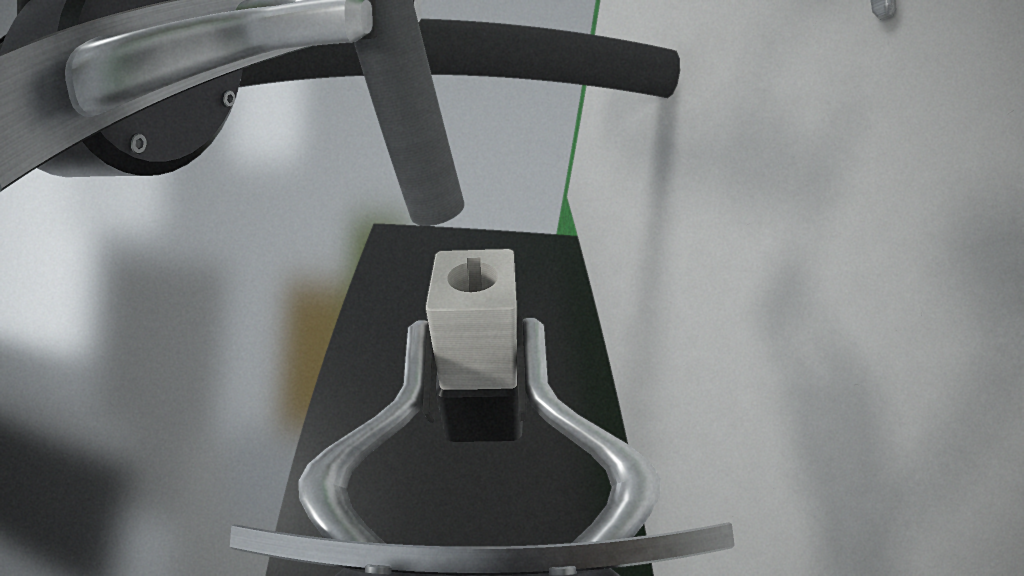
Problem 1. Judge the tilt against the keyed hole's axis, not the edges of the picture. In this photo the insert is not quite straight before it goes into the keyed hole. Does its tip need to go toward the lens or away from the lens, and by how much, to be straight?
Toward the lens, 2°
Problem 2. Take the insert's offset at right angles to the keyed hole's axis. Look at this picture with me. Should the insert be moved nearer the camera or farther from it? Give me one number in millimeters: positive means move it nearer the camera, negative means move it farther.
-2.2 mm
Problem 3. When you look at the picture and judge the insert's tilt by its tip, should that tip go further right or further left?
The tip should go further left.
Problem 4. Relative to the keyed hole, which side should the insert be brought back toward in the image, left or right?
Right
